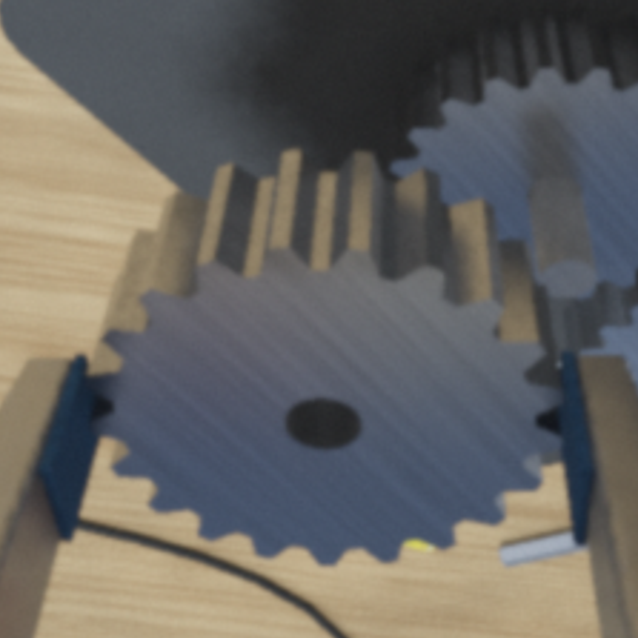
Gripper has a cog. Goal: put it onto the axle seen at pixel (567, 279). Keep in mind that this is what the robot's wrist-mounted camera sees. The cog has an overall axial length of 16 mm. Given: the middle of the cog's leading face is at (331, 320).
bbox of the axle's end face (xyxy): [538, 260, 596, 297]
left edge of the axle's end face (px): (538, 280)
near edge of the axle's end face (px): (568, 260)
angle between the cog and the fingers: 0°
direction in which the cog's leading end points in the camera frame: [0.05, -0.53, 0.85]
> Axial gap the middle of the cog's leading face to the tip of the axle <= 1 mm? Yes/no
no
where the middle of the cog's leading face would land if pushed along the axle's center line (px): (337, 191)
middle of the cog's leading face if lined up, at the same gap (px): (587, 409)
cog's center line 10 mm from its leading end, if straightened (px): (327, 386)
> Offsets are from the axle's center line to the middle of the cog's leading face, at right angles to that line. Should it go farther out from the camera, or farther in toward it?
Farther out from the camera, 22.1 mm.
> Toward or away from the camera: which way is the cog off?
Toward the camera
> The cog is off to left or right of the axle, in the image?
Left
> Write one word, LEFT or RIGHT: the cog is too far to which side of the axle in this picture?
LEFT
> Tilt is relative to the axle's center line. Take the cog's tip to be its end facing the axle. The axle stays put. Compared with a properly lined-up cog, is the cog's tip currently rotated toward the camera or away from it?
The tip is rotated 6° away from the camera.
